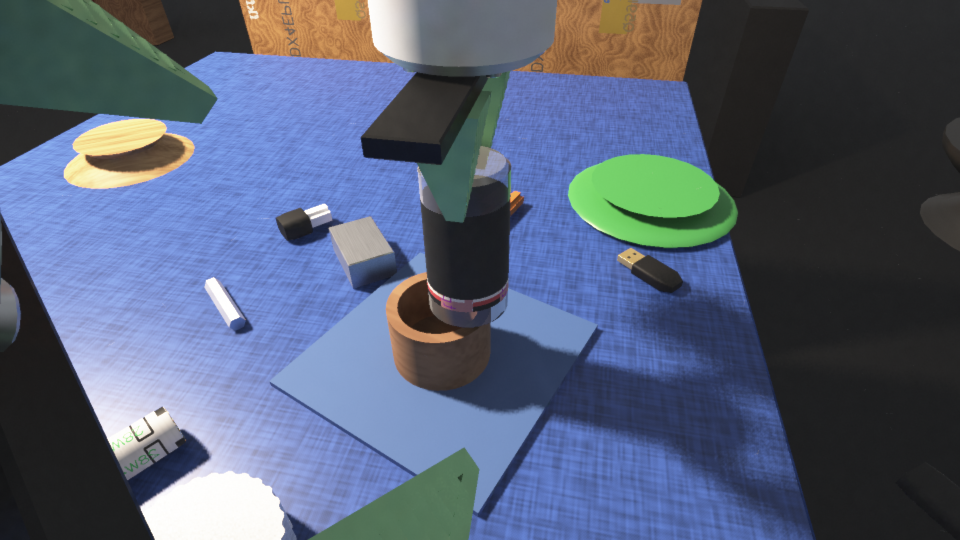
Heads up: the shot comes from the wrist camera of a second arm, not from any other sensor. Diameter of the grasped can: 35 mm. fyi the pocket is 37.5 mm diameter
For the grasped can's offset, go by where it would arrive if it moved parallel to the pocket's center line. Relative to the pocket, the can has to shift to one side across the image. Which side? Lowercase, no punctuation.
left

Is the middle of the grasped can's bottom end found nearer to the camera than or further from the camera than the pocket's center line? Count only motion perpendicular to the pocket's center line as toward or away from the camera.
Nearer

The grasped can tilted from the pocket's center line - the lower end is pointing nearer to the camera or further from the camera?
Nearer

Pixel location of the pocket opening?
[438, 303]

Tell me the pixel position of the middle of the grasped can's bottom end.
[468, 304]

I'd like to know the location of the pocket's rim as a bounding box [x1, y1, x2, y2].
[397, 277, 479, 333]

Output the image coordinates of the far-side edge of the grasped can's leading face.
[466, 283]

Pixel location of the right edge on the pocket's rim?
[479, 301]

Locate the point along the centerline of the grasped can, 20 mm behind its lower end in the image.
[467, 268]

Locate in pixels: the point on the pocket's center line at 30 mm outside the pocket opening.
[434, 251]

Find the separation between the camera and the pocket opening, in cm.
23.9 cm

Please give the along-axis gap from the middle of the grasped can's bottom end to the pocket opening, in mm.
2.3

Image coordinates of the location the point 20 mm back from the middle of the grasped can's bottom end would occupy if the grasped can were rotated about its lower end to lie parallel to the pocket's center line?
[467, 270]

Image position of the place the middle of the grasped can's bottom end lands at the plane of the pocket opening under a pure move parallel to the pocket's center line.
[468, 308]

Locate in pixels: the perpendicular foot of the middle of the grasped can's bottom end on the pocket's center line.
[438, 300]
